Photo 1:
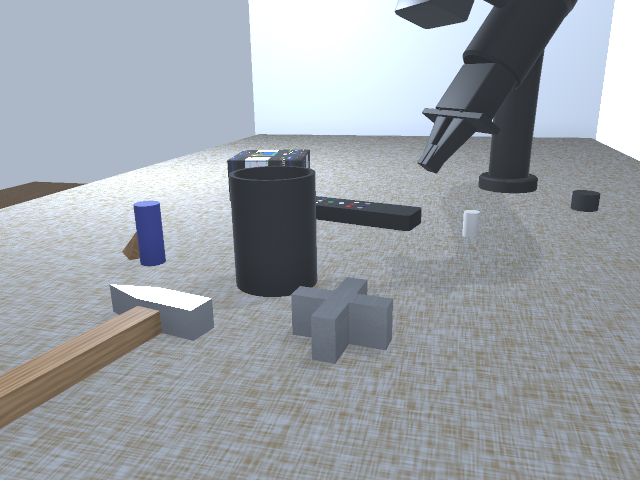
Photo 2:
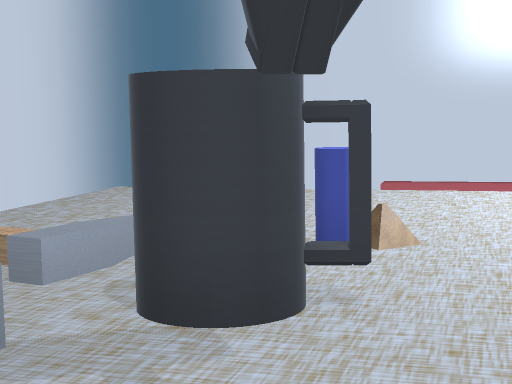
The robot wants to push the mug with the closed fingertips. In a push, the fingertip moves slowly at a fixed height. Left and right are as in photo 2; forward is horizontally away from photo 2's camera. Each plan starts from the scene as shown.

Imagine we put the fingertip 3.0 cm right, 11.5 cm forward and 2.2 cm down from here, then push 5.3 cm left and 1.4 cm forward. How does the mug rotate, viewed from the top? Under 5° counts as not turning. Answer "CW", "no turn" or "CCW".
CW

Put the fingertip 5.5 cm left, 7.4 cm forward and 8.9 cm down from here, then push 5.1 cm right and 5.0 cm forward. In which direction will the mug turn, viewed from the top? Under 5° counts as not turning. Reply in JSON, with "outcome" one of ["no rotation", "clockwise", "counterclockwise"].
{"outcome": "counterclockwise"}

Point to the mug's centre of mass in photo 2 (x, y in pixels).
(234, 205)
